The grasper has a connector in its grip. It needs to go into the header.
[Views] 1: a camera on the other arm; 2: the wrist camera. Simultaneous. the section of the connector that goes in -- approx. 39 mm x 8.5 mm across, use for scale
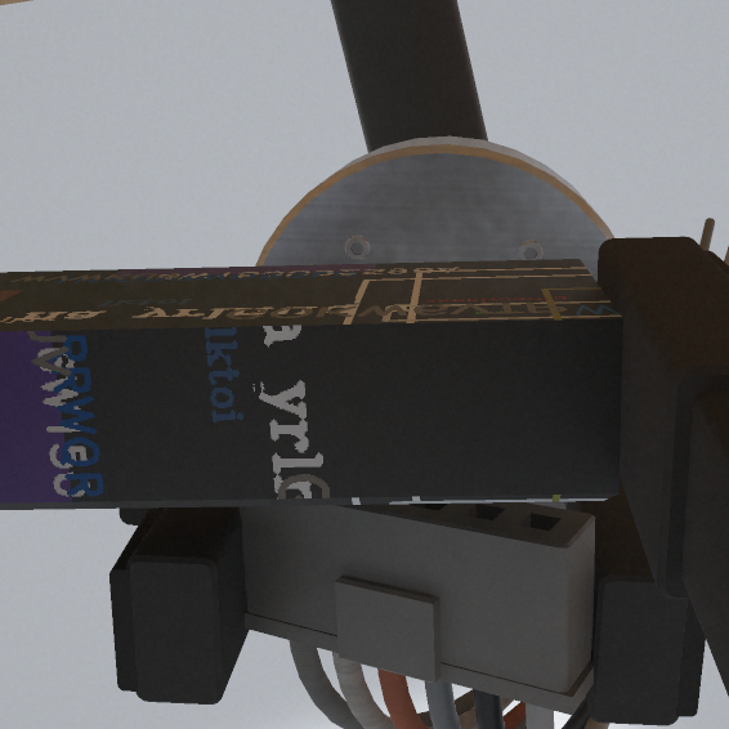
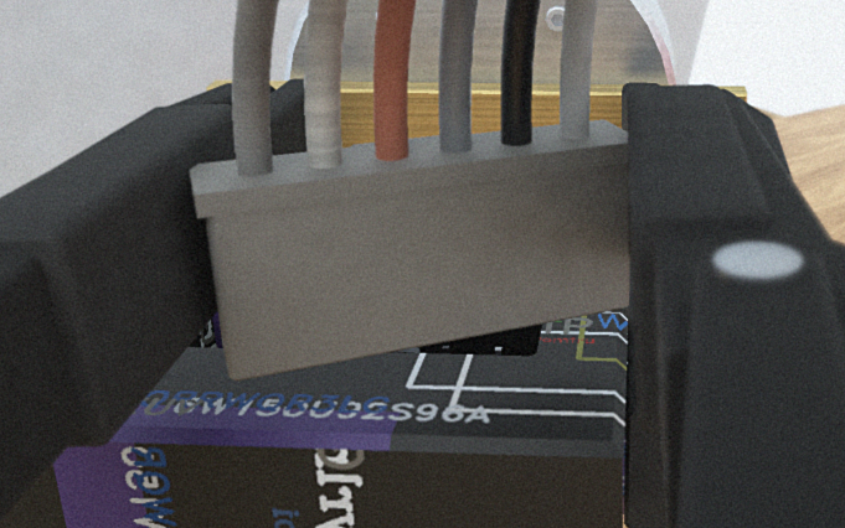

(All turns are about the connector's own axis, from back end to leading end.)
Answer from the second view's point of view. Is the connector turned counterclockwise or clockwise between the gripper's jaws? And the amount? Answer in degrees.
counterclockwise, 25 degrees
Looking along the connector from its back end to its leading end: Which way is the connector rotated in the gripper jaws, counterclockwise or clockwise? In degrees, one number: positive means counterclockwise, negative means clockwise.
25
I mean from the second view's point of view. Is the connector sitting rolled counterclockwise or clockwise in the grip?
counterclockwise
